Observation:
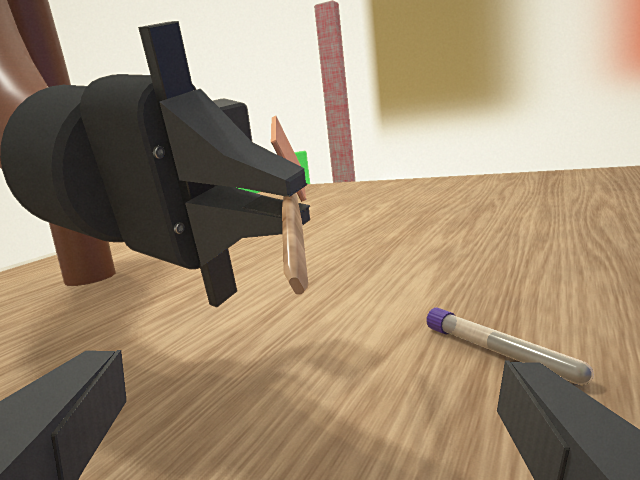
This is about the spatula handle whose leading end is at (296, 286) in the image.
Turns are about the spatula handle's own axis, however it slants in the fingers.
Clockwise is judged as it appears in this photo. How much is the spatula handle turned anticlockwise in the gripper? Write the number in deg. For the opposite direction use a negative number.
18
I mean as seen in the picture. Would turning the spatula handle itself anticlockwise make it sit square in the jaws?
No
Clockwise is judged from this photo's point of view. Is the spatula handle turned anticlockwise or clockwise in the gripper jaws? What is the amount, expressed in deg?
18 degrees anticlockwise
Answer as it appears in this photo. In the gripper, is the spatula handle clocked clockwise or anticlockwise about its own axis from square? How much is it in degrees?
18 degrees anticlockwise
